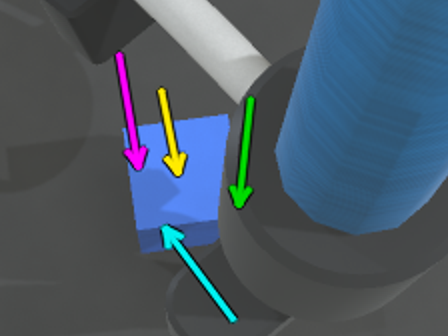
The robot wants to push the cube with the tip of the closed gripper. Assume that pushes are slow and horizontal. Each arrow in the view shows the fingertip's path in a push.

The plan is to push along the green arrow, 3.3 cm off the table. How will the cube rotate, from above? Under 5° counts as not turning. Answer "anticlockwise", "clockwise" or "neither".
clockwise
